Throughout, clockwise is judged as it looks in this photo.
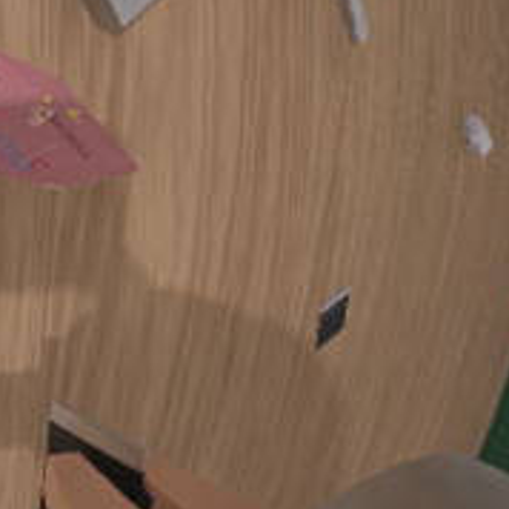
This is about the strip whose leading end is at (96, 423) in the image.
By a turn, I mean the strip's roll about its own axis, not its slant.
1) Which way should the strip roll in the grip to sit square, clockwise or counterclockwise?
clockwise
